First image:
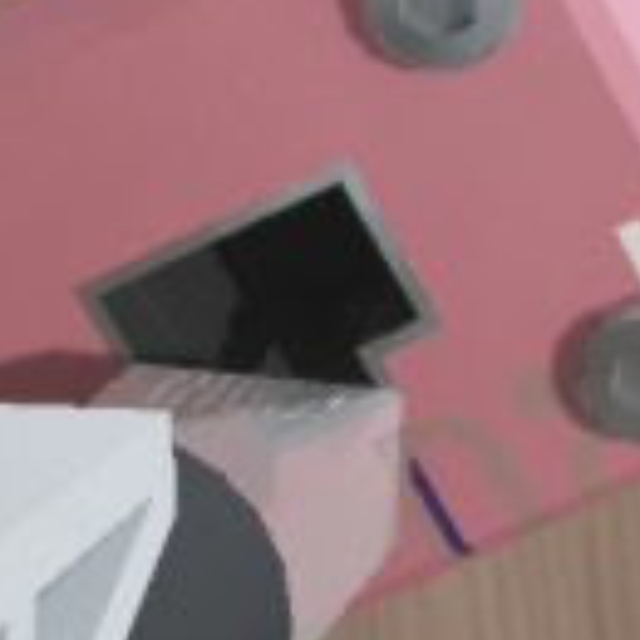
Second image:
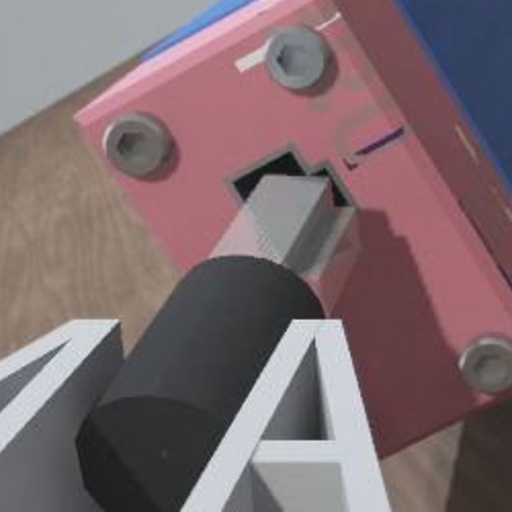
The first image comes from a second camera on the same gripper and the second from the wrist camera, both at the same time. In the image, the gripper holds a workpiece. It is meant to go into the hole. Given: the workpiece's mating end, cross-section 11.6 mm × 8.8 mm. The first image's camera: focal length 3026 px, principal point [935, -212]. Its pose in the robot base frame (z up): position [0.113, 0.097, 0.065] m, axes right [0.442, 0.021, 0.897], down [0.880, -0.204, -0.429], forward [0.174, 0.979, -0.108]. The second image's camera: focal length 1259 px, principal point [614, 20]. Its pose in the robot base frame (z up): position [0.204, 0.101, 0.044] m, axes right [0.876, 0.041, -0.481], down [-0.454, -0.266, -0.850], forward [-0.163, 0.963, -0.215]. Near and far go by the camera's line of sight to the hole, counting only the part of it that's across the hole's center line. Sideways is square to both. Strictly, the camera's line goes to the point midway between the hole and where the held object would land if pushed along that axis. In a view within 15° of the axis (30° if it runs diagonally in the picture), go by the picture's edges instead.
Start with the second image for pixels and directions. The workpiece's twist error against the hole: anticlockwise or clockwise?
The twist error is clockwise.

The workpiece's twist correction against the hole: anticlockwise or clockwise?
The twist correction is anticlockwise.

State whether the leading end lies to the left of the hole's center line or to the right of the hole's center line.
right

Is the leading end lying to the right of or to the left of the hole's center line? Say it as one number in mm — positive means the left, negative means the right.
-2

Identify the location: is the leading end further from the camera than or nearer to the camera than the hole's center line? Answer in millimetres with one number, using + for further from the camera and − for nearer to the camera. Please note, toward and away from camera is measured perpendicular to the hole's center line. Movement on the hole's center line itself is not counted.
-3

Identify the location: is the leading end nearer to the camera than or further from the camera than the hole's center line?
nearer

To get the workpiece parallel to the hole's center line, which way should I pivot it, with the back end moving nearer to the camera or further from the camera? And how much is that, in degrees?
10° nearer

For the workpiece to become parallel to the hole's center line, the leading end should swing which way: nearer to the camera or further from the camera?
further
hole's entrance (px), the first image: [259, 307]
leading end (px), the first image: [267, 450]
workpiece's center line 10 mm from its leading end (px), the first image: [174, 546]
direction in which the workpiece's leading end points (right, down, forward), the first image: [0.14, -0.16, 0.98]
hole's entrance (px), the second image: [292, 214]
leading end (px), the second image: [304, 225]
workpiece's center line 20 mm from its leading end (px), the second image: [232, 352]
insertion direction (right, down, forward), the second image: [0.00, -0.24, 0.97]
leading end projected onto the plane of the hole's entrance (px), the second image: [321, 197]
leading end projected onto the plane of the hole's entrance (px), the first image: [303, 373]
